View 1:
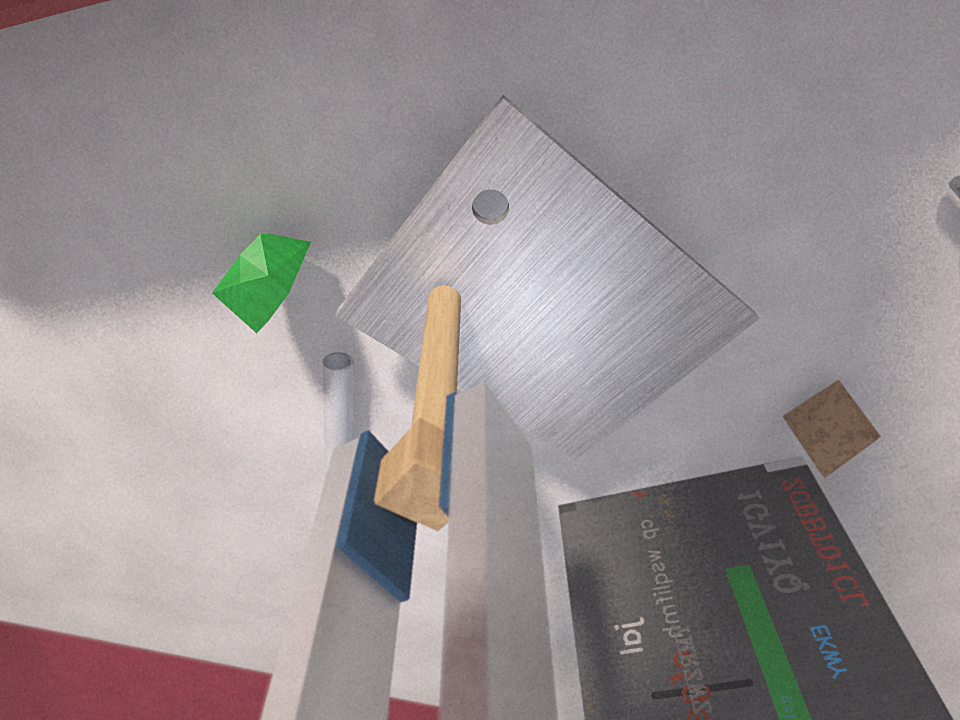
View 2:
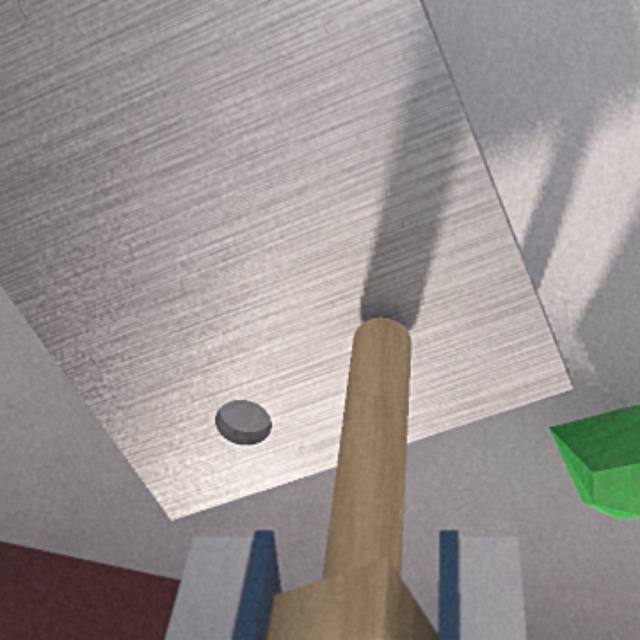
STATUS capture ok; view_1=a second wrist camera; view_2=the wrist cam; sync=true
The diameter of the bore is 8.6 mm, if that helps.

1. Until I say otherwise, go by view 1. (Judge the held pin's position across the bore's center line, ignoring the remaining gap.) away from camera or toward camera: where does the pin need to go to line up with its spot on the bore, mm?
toward camera, 24.4 mm
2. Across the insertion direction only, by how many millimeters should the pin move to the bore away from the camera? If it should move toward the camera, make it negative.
-24.4 mm
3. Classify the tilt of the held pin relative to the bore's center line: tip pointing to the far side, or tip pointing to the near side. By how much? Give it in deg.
0 deg
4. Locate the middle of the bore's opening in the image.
(490, 207)
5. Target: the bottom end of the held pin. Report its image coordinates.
(444, 300)
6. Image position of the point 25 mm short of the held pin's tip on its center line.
(439, 359)
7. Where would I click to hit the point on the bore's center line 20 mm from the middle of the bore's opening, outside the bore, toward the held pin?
(491, 247)
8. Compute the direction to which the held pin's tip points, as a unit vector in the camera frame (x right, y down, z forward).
[0.00, -0.60, 0.80]
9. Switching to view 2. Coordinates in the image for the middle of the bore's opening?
(243, 423)
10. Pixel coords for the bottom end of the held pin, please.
(382, 343)
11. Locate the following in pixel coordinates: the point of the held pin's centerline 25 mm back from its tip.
(372, 449)
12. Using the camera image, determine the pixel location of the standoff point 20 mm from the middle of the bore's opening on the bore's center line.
(222, 508)
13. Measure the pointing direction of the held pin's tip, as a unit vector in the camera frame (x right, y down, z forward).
[0.00, -0.60, 0.80]
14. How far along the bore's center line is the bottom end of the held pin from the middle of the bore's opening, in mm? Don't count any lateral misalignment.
1.8 mm
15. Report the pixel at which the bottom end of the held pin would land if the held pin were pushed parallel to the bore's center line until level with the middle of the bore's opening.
(382, 336)
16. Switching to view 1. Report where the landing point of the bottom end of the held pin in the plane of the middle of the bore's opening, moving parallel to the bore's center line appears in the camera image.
(445, 296)
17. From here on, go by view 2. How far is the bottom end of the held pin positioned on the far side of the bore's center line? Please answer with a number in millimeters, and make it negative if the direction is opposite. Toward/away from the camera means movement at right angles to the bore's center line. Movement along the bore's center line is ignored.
-19.4
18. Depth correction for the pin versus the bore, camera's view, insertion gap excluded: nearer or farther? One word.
farther
